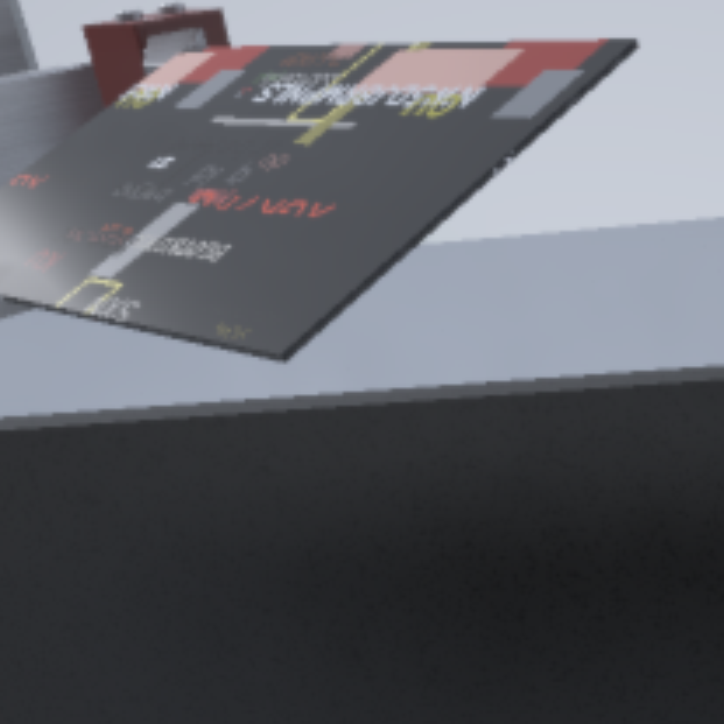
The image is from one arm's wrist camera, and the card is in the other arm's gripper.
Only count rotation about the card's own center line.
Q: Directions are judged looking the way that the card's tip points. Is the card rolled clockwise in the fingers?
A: yes
